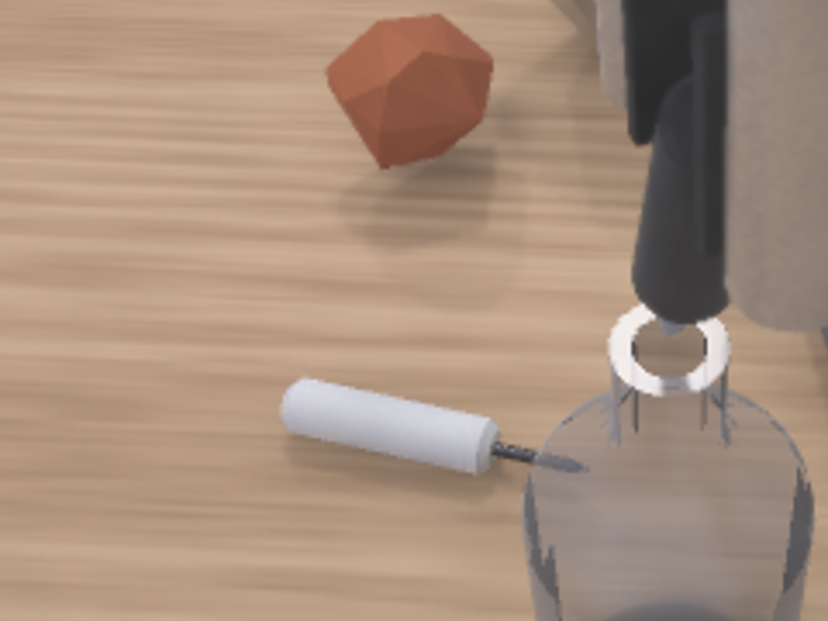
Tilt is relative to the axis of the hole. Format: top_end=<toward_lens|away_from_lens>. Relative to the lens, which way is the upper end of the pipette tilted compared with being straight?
top_end=toward_lens
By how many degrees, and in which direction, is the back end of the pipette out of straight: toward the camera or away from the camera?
16°, toward the camera
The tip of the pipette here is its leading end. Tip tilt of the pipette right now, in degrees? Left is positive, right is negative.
+5°
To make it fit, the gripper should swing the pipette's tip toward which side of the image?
Right
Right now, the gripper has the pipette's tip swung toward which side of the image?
Left
